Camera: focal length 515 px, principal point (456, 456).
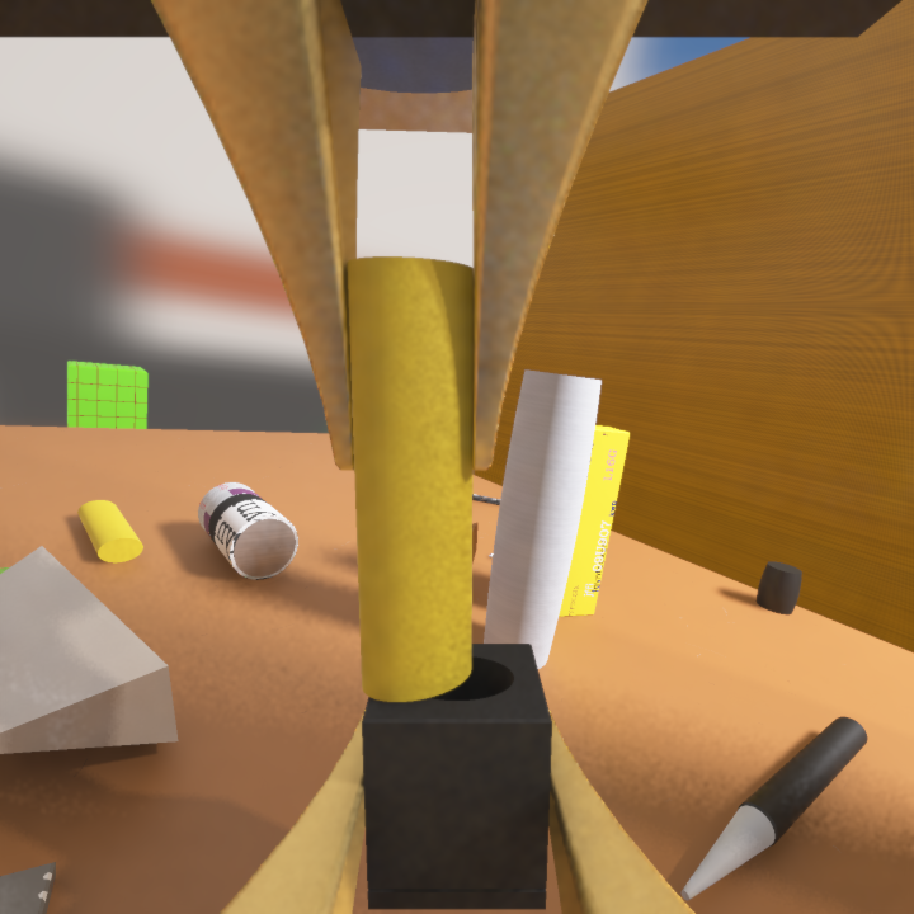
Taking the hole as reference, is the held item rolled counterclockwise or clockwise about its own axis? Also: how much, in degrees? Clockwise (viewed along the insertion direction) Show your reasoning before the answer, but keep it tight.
Across its tip, its midline runs from (363, 690) to (468, 662)
Matched to the hole, that would run from (362, 675) to (474, 675)
So it's rolled about 25° counterclockwise
Answer: counterclockwise, 25 deg
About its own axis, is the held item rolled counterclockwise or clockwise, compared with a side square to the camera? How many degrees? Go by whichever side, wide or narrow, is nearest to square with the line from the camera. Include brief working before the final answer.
Across its tip, its midline runs from (363, 690) to (468, 662)
Square to the camera, that would run from (361, 678) to (473, 672)
So it's rolled about 21° counterclockwise
Answer: counterclockwise, 21 deg
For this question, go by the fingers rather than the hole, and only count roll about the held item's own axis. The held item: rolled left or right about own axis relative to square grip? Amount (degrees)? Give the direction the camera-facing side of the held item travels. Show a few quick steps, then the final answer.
Across its tip, its midline runs from (363, 690) to (468, 662)
Square in the fingers, that would run from (362, 675) to (474, 675)
So it's rolled about 25° right
Answer: right, 25 deg
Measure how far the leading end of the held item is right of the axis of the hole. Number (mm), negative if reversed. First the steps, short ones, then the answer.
Tip at (418, 675), hole at (457, 676)
Gap along the axis ≈ 0.4 mm
Pushed straight in, it lands at (418, 677)
Its miss has a component of 38.6 px left
Scale that way ≈ 6.03 px/mm
Offset = 38.6 / 6.03 = 6.4 mm
Answer: -6.4
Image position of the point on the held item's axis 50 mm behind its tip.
(414, 369)
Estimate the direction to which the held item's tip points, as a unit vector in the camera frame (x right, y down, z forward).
[0.00, 0.99, 0.17]
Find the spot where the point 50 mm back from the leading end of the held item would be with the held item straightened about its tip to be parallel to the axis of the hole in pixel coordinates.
(414, 369)
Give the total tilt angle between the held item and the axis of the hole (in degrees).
0 deg
